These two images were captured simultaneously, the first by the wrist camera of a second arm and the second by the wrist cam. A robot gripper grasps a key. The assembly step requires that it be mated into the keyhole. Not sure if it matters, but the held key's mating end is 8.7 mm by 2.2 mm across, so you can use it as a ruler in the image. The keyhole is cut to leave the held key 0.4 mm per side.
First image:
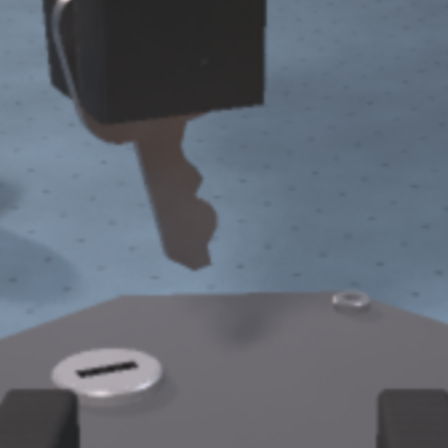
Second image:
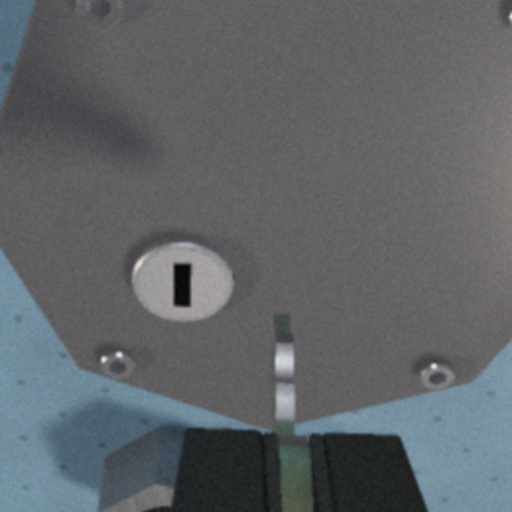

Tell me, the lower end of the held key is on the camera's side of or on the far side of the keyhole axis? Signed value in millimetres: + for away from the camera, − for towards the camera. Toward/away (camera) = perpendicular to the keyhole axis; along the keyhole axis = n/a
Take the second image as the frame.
-10

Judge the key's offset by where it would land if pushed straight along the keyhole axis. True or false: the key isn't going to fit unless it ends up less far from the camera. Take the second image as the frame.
False

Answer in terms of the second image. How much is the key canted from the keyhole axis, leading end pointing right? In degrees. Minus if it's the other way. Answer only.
+2

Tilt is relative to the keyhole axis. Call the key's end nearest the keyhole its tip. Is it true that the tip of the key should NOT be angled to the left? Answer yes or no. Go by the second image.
no

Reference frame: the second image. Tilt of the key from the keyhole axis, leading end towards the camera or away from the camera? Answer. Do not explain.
Towards

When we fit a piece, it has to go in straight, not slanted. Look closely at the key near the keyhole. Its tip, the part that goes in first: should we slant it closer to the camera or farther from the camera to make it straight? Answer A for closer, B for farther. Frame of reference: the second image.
B
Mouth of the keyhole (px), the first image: (107, 369)
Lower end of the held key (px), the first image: (200, 265)
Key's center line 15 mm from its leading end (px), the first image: (173, 166)
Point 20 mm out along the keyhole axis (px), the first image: (98, 244)
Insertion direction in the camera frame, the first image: [0.01, 0.89, 0.46]
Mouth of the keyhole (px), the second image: (182, 285)
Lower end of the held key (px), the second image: (280, 319)
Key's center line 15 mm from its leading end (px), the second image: (283, 417)
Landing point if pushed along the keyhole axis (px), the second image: (272, 236)
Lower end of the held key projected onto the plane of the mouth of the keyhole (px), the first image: (205, 393)
